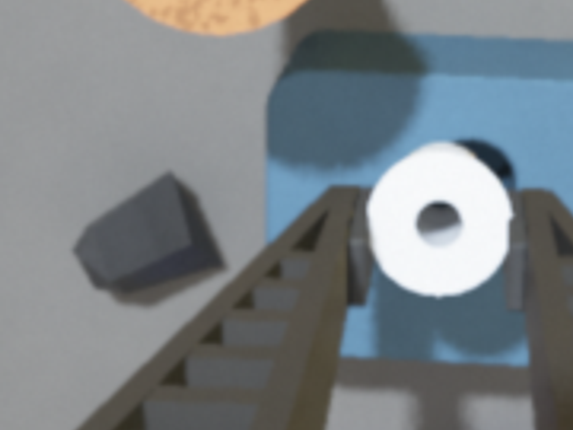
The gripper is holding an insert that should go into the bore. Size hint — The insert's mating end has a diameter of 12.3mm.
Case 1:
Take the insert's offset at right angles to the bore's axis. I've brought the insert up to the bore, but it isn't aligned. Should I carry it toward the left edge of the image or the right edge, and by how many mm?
The right edge, 4 mm

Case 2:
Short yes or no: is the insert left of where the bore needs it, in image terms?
Yes

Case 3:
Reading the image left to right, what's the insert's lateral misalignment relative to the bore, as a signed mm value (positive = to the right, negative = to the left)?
-4 mm

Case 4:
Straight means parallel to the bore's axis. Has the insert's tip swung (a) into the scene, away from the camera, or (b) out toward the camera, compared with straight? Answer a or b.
a
